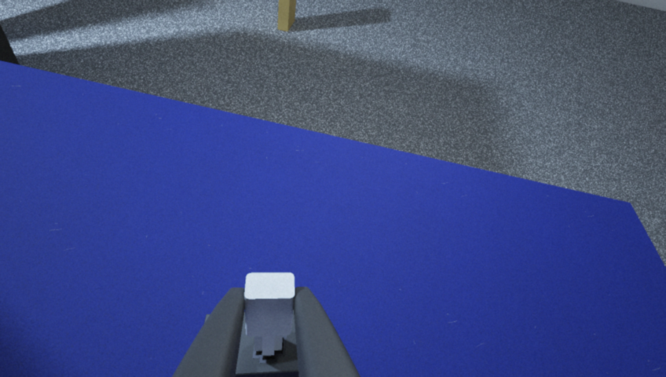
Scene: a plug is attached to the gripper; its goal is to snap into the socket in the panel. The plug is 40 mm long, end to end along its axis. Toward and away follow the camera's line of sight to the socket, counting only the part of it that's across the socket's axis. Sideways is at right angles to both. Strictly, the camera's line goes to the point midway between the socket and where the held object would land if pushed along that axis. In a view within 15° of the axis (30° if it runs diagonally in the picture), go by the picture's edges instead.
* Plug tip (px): (268, 343)
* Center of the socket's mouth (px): (269, 346)
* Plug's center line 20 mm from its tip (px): (269, 316)
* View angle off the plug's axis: 31 deg
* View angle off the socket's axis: 27 deg
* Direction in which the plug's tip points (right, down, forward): [-0.12, 0.80, 0.59]
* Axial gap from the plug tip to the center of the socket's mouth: 2.8 mm
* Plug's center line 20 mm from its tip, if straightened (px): (256, 323)
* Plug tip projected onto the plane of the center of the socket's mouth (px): (269, 346)
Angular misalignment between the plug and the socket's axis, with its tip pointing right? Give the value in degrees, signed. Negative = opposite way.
-16
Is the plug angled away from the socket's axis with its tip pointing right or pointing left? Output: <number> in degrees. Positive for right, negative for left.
-16
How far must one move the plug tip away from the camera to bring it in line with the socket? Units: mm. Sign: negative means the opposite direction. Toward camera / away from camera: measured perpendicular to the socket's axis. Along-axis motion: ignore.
0.0
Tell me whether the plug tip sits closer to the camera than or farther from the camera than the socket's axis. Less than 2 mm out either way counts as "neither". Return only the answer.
neither
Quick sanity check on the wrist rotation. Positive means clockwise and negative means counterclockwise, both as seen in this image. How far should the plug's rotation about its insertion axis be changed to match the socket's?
6°
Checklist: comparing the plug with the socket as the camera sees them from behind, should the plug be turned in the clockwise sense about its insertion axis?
Yes
